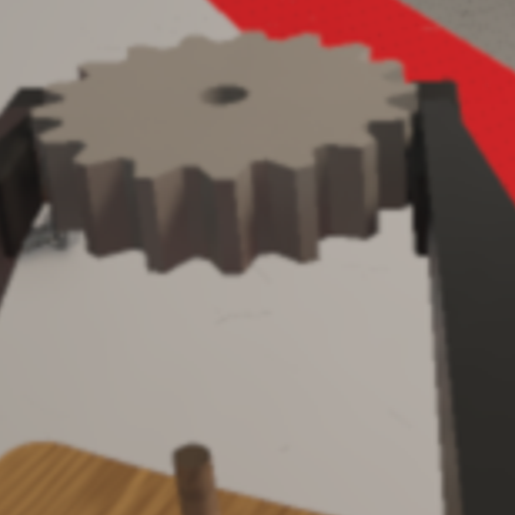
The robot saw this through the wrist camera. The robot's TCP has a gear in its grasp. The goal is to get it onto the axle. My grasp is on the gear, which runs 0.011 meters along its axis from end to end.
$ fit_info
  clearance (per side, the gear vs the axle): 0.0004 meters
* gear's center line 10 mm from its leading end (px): (223, 100)
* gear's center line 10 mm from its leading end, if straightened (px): (223, 100)
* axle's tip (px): (191, 455)
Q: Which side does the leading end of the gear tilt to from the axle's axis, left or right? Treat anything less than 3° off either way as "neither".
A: neither
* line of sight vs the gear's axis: 64°
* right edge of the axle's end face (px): (211, 453)
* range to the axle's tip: 15.9 cm
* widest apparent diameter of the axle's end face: 40 px
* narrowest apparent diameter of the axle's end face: 24 px
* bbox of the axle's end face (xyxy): [171, 443, 211, 467]
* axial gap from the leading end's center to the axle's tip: 37.5 mm
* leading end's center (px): (230, 181)
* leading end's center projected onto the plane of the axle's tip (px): (257, 439)
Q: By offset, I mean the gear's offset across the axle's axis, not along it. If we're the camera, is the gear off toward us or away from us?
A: away from us
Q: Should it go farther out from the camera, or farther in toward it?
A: Farther in toward the camera, 1.8 mm.
